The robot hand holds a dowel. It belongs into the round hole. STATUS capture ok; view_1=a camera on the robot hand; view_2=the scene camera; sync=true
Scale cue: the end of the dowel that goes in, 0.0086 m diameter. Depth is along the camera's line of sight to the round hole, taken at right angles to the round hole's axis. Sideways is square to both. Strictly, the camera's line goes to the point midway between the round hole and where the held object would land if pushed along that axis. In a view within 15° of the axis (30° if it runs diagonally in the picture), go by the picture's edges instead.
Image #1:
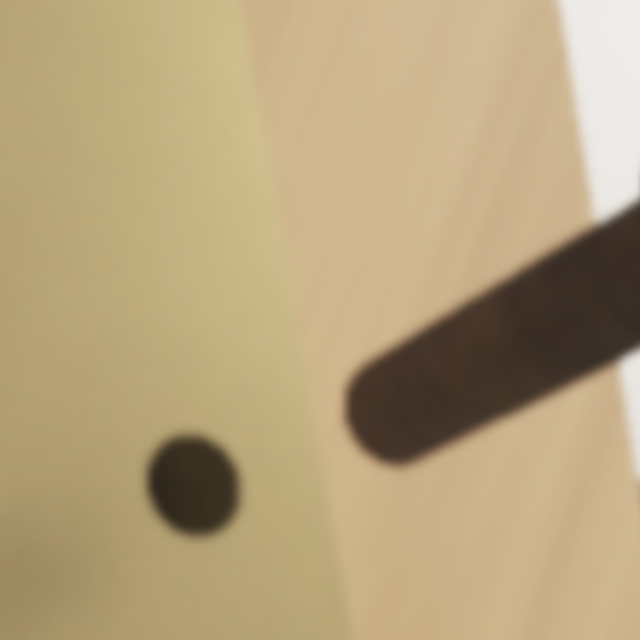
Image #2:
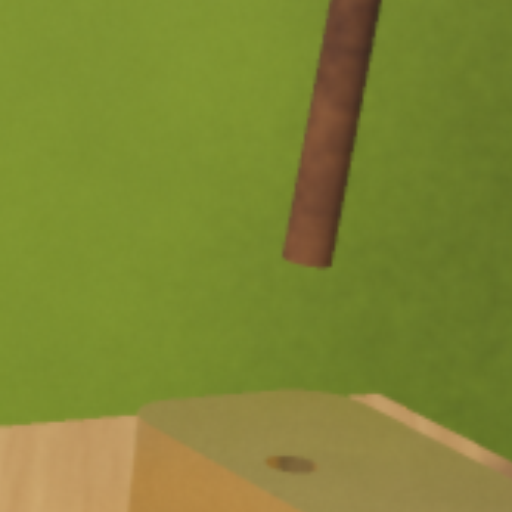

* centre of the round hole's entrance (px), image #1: (194, 485)
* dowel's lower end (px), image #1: (393, 411)
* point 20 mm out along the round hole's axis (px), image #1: (290, 441)
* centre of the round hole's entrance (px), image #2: (291, 464)
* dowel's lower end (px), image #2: (306, 260)
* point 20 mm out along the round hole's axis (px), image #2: (304, 352)
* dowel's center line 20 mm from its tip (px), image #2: (328, 147)
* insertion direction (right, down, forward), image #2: [-0.10, 0.98, 0.19]
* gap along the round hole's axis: 36.1 mm
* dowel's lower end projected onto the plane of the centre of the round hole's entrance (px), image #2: (284, 463)
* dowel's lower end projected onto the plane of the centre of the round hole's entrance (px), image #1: (206, 494)

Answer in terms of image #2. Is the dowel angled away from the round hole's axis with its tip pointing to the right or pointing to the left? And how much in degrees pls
4 degrees left

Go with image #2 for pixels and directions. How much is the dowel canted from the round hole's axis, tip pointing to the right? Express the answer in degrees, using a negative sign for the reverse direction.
-4

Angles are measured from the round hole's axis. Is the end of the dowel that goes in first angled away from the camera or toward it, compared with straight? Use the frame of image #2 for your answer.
toward

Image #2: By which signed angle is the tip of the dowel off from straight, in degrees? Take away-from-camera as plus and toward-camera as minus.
-2°

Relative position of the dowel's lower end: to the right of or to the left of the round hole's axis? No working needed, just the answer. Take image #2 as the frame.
left

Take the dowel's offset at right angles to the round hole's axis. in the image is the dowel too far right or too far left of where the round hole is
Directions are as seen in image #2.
too far left

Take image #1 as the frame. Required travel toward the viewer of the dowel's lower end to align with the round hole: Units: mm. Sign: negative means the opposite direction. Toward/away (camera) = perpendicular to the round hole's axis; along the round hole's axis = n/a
0.8
